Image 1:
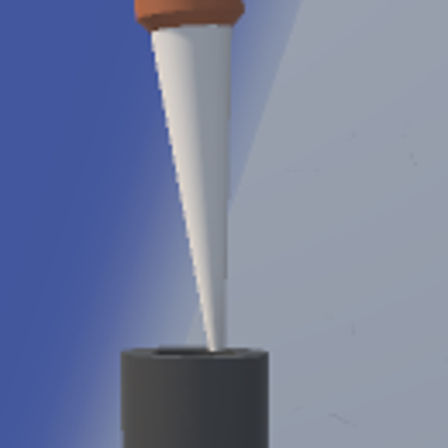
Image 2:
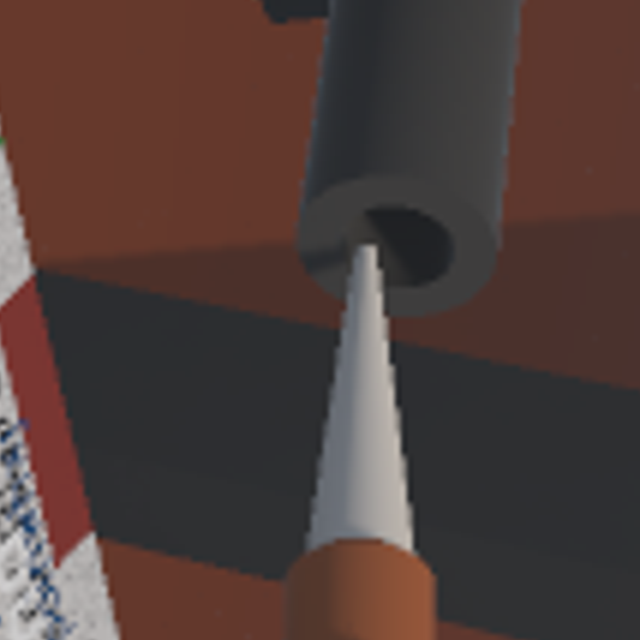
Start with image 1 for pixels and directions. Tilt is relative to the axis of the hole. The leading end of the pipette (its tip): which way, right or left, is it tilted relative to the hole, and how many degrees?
Right, 5°
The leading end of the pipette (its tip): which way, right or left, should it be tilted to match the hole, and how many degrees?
Left, 5°
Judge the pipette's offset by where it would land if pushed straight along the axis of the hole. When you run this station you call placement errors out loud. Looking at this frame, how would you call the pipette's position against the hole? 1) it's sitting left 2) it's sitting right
2
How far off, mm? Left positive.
-1.8 mm
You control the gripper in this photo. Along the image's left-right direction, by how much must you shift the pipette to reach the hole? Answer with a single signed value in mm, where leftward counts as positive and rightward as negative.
+1.8 mm
